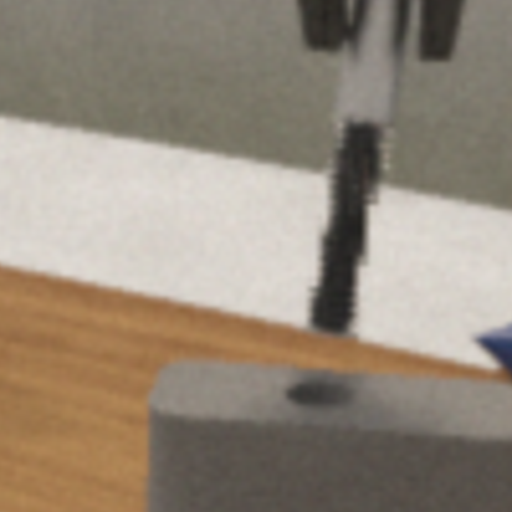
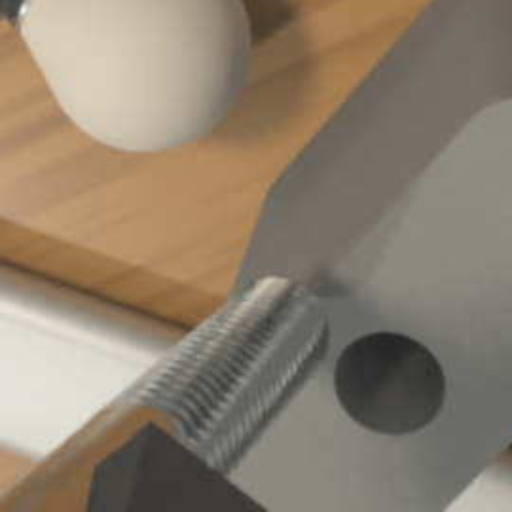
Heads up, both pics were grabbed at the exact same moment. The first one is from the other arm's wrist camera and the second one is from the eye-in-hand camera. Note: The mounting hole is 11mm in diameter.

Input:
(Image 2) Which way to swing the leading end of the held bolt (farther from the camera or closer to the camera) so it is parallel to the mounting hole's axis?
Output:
Closer
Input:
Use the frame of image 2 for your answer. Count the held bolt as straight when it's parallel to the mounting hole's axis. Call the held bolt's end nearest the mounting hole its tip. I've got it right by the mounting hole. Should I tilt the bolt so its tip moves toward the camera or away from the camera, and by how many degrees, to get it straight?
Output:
Tip toward the camera, 12.4°
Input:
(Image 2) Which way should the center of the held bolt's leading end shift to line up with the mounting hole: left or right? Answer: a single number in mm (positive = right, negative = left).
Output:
+11.1
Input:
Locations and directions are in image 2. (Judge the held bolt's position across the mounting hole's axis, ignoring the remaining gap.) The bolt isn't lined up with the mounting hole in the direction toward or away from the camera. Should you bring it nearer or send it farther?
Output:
Farther
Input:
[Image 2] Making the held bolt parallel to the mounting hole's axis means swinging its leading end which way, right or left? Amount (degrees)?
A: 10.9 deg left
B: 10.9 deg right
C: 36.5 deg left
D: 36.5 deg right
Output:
A
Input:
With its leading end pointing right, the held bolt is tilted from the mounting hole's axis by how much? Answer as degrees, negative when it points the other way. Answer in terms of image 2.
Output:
+10.9
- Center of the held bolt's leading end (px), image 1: x=329, y=334
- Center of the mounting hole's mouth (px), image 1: x=320, y=394
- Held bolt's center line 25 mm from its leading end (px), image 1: x=354, y=180
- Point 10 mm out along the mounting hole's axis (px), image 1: x=324, y=332
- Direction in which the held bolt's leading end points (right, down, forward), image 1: [-0.16, 0.98, 0.12]
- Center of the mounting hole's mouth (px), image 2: x=389, y=383
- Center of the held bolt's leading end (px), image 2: x=281, y=328
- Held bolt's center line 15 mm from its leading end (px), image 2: x=228, y=381
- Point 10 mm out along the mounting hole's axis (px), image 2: x=380, y=449
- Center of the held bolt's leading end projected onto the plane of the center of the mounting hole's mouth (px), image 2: x=289, y=297
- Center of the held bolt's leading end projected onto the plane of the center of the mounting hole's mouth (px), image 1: x=327, y=366
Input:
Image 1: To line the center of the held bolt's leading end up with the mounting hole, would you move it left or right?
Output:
Left
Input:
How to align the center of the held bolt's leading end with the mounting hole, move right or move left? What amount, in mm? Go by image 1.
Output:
0.7 mm left
